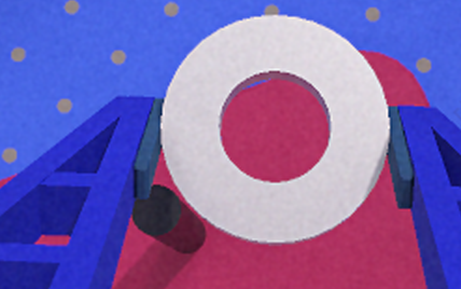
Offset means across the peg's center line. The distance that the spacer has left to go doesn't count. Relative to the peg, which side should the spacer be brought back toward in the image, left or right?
Left

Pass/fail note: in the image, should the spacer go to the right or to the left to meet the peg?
To the left

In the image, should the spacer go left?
Yes

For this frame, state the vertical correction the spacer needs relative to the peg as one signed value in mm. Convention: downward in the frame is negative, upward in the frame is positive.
-8.3 mm

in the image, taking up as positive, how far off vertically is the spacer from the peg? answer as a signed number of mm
+8.3 mm
